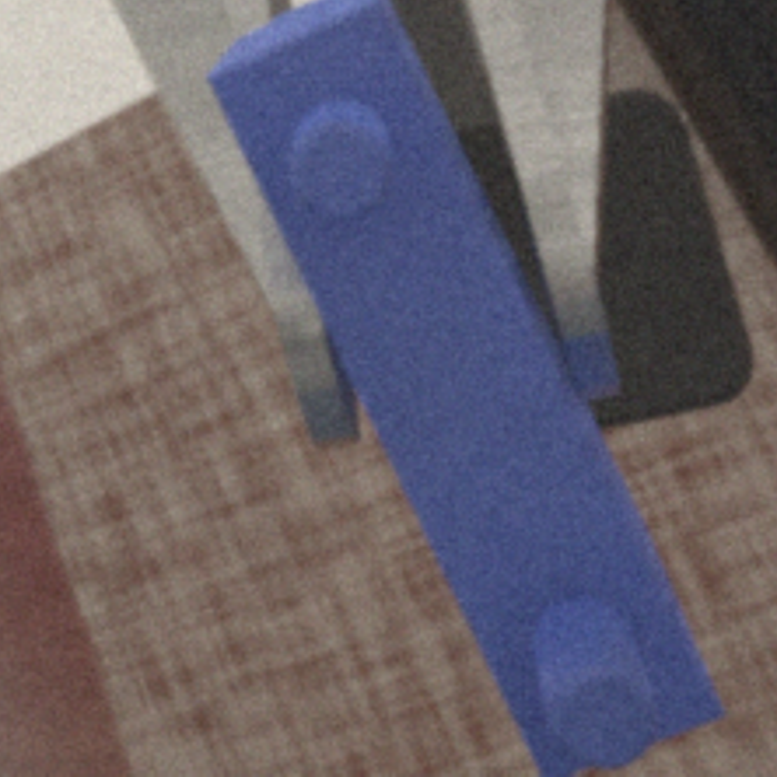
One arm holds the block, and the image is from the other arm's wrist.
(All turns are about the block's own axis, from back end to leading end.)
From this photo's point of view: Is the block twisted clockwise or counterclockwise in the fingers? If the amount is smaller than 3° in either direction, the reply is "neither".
Counterclockwise
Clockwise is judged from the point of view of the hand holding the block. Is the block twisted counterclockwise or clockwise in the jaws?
Clockwise
